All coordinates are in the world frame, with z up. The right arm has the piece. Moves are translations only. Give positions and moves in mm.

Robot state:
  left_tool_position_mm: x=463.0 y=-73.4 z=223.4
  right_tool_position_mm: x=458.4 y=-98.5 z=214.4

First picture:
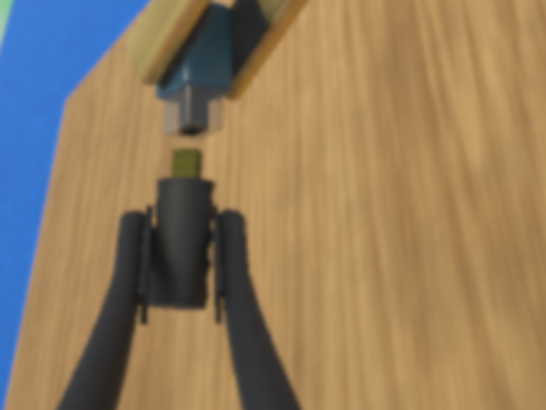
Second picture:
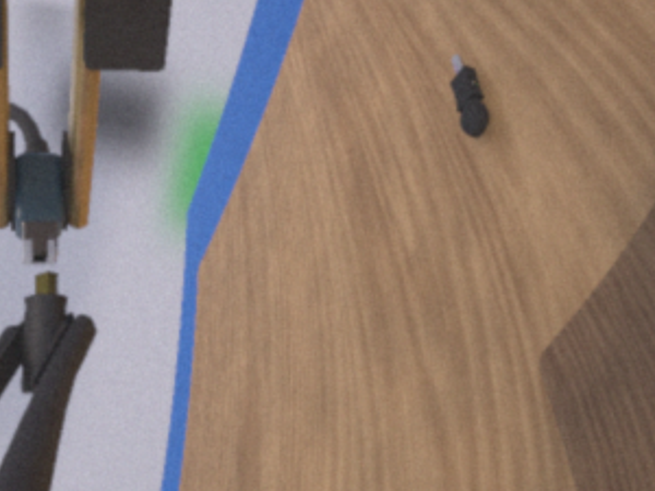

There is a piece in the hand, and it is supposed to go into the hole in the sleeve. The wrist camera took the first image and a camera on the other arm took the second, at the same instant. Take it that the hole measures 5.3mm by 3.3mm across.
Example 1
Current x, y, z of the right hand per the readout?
x=458.4 y=-98.5 z=214.4
